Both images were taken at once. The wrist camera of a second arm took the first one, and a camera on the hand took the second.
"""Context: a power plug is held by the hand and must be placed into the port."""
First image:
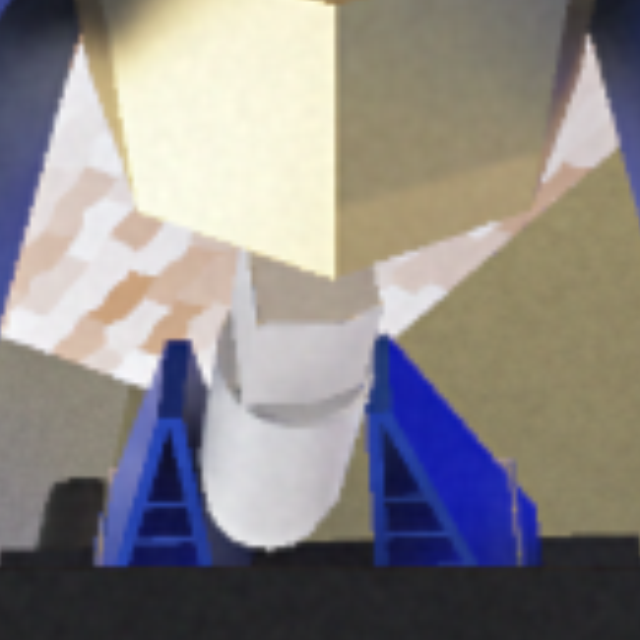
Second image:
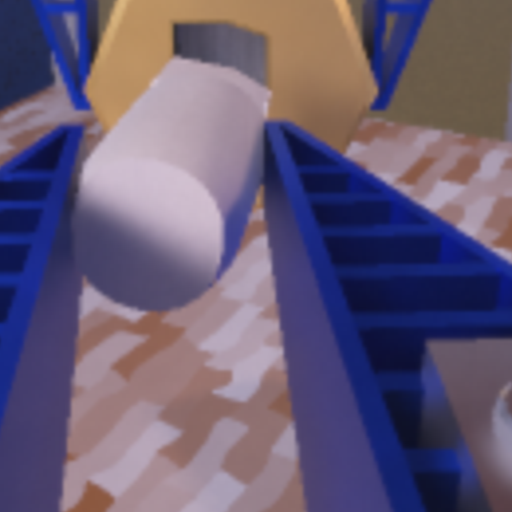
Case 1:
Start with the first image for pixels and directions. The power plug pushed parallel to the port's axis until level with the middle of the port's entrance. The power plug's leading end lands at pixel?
(311, 126)

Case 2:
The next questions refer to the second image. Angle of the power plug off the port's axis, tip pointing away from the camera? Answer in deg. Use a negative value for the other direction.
5

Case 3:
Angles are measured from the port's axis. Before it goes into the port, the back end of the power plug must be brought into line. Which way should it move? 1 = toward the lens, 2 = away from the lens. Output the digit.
2

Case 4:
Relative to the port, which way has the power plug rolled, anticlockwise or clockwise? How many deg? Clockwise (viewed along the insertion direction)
clockwise, 9 degrees

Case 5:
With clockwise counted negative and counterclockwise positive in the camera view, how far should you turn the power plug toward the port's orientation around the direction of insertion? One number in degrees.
+9°

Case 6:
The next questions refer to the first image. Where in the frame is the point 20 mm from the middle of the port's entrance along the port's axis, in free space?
(319, 243)

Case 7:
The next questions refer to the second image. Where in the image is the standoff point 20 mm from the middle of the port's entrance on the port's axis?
(219, 117)

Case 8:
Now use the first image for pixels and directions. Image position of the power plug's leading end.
(314, 270)

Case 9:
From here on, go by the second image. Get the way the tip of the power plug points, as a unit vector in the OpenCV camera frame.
[0.19, -0.37, 0.91]

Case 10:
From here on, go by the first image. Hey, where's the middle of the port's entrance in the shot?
(317, 114)

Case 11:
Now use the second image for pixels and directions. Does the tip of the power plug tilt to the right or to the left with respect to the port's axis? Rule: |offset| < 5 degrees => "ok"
right

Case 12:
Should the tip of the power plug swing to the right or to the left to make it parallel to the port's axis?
left

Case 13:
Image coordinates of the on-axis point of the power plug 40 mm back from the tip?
(148, 233)

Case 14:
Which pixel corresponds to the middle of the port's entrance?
(220, 68)

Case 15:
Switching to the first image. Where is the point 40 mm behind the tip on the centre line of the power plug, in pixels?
(266, 480)

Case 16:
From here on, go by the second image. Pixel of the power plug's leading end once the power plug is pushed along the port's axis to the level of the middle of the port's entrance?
(216, 59)

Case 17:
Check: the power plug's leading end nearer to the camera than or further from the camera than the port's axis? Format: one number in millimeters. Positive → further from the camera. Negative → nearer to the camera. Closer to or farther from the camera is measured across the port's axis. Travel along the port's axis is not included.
-1.5

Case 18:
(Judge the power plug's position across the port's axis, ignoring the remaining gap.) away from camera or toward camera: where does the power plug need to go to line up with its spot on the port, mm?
away from camera, 1.5 mm

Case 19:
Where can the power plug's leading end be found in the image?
(216, 114)

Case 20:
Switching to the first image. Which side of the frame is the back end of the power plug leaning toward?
Left

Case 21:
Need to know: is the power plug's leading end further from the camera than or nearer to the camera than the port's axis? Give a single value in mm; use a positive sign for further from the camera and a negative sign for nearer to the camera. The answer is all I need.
-1.5
